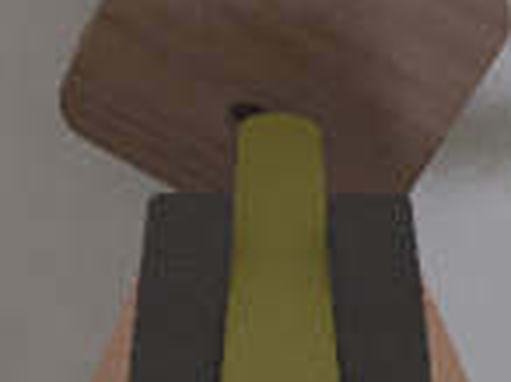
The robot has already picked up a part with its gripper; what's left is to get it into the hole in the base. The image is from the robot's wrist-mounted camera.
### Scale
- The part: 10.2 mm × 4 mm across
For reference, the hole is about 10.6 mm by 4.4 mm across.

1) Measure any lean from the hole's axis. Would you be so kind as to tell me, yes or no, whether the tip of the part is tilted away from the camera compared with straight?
Yes

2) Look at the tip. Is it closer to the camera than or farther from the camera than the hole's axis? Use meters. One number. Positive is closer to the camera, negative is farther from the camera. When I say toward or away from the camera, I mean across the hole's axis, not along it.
0.003

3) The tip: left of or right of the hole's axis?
right

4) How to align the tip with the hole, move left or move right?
left

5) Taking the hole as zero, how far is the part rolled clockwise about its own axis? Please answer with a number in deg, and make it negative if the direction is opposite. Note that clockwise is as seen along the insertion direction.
-28
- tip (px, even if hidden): (279, 127)
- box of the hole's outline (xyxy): [230, 106, 300, 153]
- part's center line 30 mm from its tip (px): (280, 308)
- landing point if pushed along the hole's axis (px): (279, 107)
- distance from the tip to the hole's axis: 0.004 m
